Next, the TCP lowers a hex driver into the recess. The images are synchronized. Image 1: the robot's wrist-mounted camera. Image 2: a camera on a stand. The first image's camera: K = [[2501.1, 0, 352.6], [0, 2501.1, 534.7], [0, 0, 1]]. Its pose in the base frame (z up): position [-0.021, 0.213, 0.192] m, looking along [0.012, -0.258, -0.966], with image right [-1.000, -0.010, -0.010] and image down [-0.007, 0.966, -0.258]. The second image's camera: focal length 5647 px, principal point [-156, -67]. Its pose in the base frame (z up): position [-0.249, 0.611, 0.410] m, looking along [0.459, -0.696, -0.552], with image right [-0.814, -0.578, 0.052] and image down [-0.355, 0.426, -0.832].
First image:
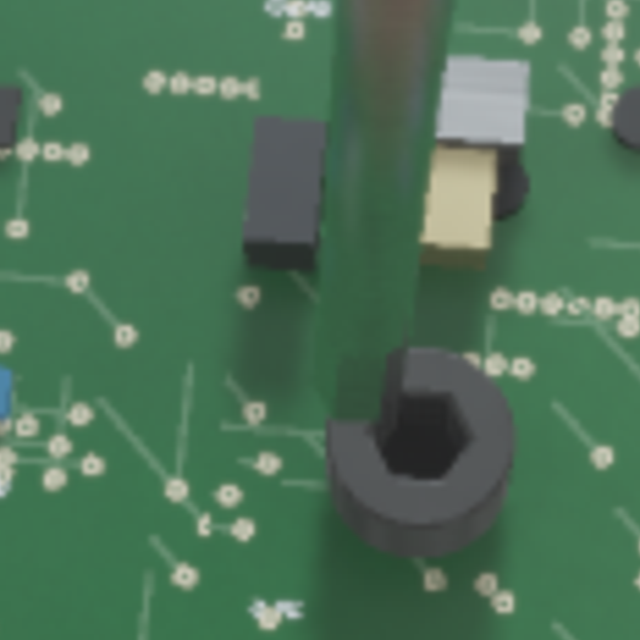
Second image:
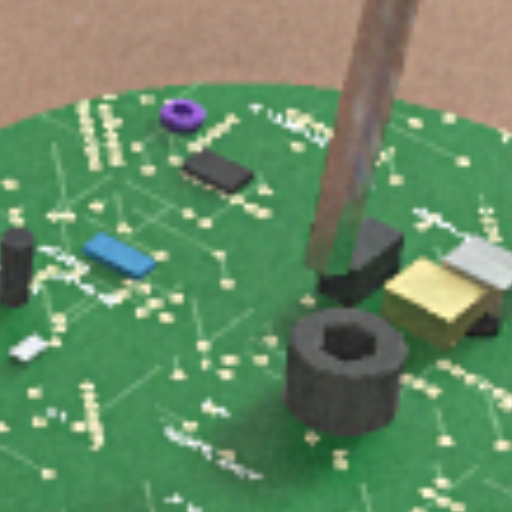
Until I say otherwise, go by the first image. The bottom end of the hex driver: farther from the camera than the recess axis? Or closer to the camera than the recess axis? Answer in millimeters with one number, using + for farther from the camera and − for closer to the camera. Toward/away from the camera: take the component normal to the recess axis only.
1

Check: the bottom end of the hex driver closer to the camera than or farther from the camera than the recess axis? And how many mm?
Farther, 1 mm

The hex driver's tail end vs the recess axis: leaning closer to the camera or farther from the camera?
Farther

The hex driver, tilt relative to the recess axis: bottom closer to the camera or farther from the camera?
Closer

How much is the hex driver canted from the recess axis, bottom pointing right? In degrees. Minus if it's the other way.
-3

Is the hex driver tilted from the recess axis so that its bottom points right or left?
Left

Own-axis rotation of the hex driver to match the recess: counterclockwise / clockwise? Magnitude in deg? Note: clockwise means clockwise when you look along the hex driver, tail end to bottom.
Clockwise, 3°
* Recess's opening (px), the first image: [420, 436]
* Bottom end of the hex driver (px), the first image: [357, 389]
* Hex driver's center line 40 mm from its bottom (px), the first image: [392, 32]
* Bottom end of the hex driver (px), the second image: [325, 264]
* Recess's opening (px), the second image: [347, 341]
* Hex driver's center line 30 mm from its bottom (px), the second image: [384, 29]
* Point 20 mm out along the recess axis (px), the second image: [366, 194]
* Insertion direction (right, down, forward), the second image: [-0.05, 0.83, 0.55]
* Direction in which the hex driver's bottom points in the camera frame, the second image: [-0.17, 0.87, 0.47]
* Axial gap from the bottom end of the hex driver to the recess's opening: 8 mm
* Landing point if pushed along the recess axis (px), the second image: [318, 324]
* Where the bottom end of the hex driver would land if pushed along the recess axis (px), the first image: [358, 427]
